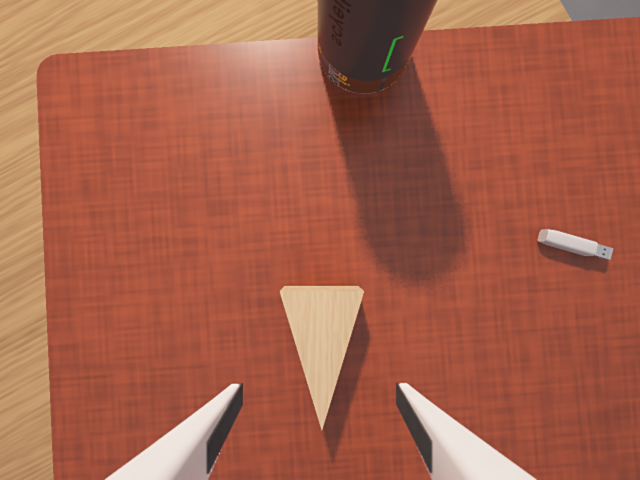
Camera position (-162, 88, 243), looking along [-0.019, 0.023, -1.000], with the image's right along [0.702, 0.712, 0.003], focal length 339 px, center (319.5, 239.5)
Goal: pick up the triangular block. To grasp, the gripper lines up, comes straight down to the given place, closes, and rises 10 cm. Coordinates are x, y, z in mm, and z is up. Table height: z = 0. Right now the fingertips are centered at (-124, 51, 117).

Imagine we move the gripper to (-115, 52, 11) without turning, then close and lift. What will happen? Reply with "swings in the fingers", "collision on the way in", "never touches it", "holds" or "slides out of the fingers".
holds

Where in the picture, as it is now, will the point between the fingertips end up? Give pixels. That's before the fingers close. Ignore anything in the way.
(329, 335)

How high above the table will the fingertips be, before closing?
11 mm
